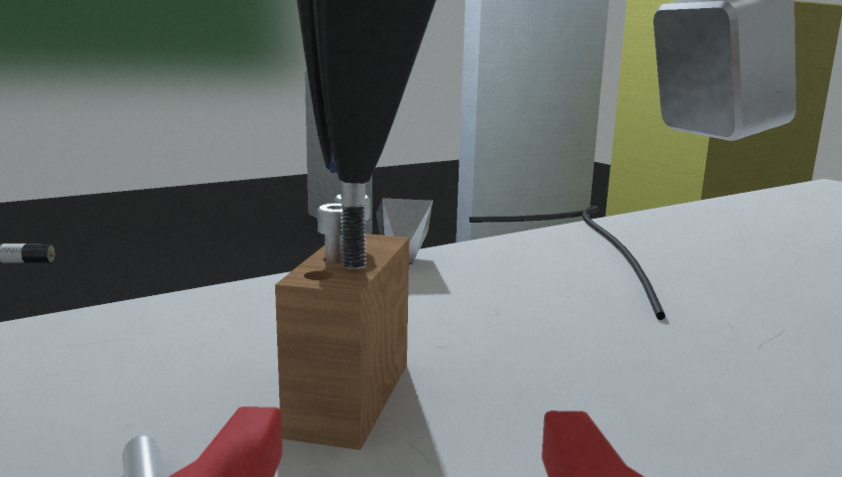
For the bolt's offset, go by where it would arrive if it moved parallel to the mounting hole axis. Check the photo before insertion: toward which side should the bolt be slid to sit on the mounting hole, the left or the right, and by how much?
The left, 11.3 mm
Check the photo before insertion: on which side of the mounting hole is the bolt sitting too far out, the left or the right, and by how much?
The right, 11.3 mm
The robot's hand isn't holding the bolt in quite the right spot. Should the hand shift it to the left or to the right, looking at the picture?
It should shift it to the left.
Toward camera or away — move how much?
2.3 mm toward the camera.
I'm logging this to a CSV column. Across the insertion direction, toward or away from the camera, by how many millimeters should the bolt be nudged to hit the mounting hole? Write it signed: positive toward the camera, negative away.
2.3
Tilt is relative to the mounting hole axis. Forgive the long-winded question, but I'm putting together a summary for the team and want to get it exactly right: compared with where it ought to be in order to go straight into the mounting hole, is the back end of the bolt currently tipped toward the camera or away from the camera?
Away
